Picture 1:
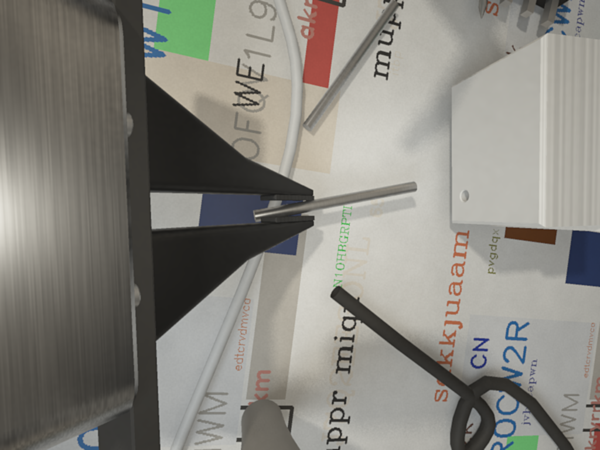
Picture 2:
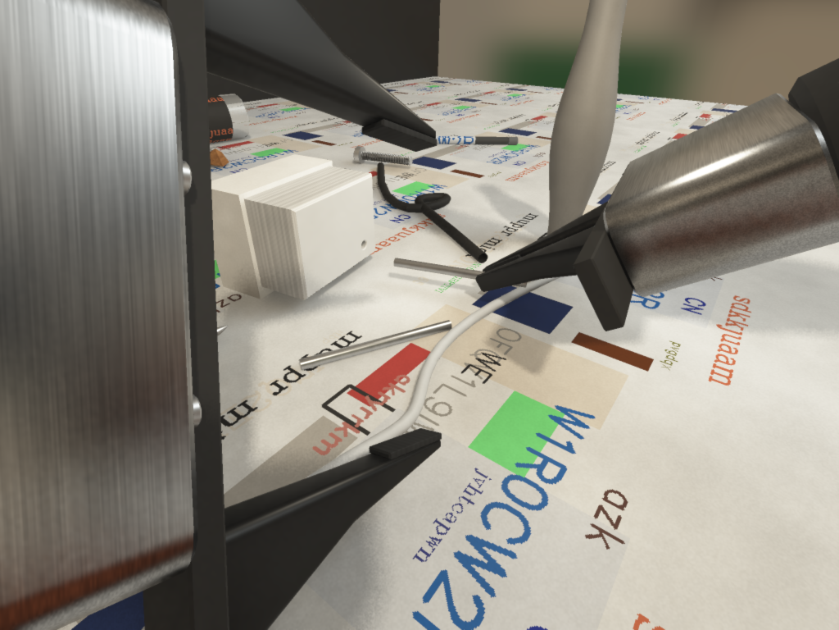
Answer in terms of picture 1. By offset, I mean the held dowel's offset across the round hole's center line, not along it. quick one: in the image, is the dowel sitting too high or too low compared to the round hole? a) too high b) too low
a
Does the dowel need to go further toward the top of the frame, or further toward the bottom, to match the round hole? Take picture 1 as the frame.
Further toward the bottom
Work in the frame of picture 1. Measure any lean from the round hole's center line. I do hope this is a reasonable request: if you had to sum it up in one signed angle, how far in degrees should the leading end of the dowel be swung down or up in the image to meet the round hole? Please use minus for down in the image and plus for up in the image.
-9°
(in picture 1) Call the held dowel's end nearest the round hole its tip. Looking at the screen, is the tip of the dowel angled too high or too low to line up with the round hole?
Too high
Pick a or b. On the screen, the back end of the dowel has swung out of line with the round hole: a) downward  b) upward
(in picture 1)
a
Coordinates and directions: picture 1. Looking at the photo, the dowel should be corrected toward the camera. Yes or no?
Yes
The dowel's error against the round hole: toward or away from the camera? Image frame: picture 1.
Away
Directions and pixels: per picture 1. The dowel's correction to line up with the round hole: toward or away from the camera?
Toward
